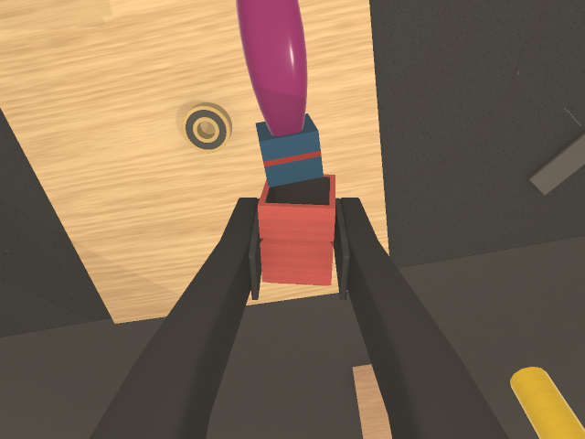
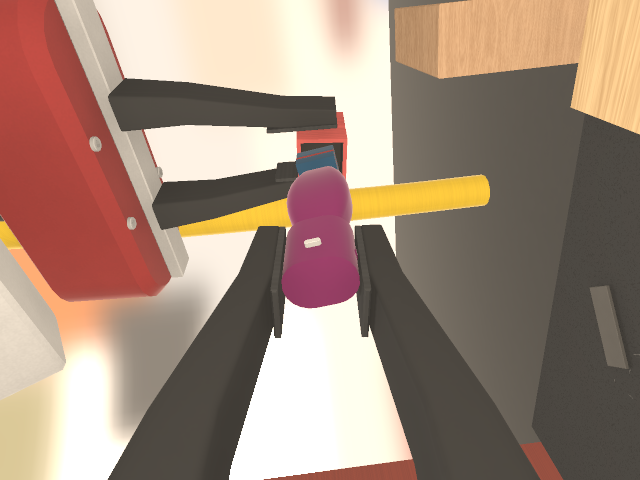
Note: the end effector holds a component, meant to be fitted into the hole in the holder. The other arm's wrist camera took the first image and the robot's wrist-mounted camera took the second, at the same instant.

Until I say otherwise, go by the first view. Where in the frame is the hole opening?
(299, 188)
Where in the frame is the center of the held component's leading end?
(292, 171)
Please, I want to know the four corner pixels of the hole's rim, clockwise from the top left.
(274, 175), (329, 177), (328, 204), (266, 202)
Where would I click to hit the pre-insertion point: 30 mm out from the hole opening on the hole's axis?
(299, 64)
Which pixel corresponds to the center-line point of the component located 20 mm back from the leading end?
(278, 88)
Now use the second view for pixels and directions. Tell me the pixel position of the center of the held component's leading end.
(319, 165)
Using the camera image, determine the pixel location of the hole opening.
(322, 161)
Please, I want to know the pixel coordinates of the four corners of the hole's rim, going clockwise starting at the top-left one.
(301, 143), (342, 143), (341, 178), (302, 179)
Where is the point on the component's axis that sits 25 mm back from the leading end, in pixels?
(319, 196)
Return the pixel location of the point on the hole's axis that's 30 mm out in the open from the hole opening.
(325, 208)
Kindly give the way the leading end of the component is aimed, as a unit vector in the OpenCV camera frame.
[-0.02, -0.52, 0.85]
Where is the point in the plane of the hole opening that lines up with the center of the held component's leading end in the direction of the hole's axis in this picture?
(318, 157)
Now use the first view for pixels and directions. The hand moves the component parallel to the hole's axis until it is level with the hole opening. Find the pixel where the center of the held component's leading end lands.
(292, 190)
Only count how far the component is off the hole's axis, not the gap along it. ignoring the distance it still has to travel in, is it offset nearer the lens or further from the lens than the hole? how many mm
nearer the lens, 1.0 mm
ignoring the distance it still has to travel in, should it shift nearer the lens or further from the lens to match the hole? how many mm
further from the lens, 1.0 mm
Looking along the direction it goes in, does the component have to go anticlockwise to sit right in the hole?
No
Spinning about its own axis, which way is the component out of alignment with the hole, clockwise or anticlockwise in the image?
It's out anticlockwise.
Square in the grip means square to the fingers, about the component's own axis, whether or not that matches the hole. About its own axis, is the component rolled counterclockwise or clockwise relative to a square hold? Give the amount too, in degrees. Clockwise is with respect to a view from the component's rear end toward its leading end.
14° counterclockwise
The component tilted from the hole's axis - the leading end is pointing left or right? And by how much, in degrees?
8° right
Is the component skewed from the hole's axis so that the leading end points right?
yes
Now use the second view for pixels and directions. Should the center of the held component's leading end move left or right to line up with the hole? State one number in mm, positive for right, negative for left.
+1.1
